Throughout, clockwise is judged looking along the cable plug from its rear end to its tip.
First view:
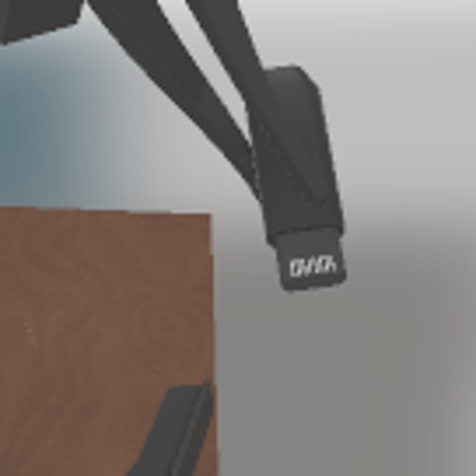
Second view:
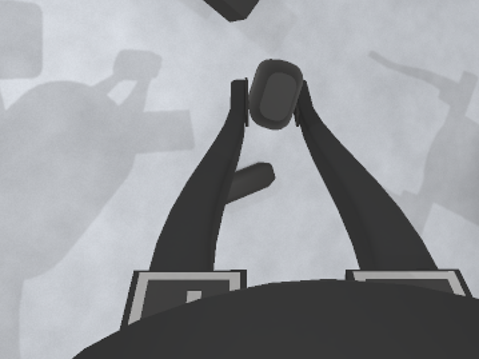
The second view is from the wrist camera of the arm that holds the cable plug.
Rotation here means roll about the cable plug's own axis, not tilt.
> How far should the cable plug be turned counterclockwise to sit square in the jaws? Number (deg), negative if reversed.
18
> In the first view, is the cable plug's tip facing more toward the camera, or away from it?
toward
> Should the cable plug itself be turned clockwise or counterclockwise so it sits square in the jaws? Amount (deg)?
counterclockwise, 18 deg
